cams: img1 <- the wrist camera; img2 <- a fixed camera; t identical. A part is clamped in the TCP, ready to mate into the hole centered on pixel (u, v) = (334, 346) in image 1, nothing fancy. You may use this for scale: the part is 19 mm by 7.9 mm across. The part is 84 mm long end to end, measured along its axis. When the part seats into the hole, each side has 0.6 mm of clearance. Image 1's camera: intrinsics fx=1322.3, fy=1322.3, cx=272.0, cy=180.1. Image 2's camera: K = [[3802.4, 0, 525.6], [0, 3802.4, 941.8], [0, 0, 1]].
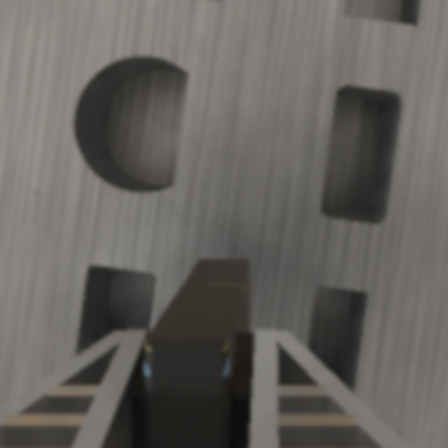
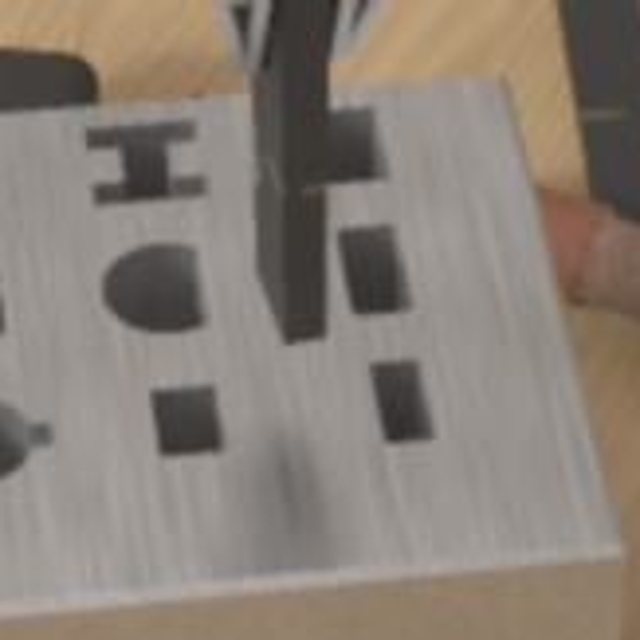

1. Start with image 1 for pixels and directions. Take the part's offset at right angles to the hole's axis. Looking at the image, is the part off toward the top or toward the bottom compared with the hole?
It's off toward the top of the image.

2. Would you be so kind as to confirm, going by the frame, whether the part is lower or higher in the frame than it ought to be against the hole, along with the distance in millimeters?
Higher, 7.4 mm

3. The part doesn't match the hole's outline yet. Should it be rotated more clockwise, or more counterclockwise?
It should be rotated more clockwise.

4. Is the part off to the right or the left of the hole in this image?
The left
